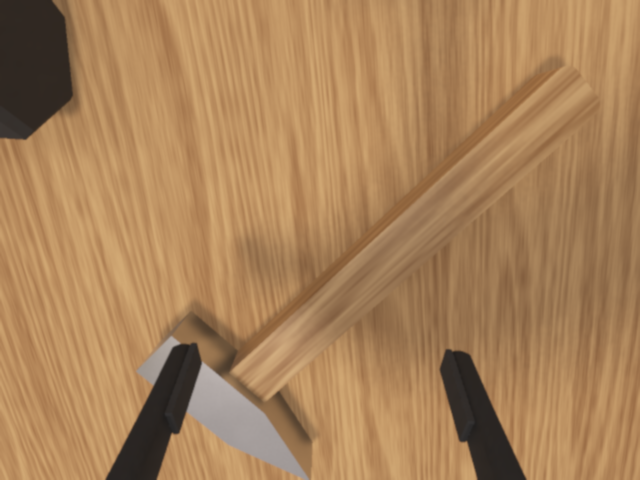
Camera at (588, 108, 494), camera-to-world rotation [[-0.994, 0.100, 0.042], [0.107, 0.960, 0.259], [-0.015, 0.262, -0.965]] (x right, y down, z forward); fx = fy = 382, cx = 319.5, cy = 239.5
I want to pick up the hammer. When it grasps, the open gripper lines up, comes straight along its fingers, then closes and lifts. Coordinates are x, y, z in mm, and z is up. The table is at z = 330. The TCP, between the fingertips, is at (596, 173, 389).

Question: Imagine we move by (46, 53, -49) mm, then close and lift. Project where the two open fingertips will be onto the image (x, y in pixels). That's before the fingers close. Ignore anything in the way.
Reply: (158, 403) and (316, 407)

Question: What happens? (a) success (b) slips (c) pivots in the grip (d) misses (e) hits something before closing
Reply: a
